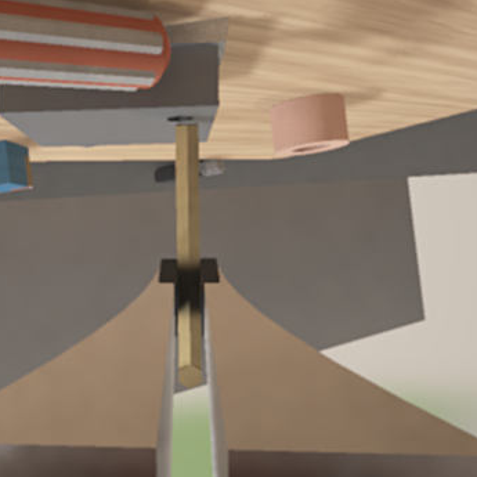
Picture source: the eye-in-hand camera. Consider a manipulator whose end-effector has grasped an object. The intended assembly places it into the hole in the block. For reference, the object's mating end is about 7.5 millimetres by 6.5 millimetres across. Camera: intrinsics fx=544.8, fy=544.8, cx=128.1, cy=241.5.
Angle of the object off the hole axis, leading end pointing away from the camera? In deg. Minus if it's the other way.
-8
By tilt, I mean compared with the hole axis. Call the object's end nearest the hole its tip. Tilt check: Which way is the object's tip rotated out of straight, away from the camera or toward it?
The tip is rotated 8° toward the camera.
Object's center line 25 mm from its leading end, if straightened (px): (188, 212)
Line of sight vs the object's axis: 86°
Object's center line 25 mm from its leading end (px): (188, 212)
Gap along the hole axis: 1.7 mm
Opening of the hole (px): (180, 118)
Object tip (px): (186, 124)
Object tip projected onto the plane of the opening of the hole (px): (186, 118)
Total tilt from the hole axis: 8°
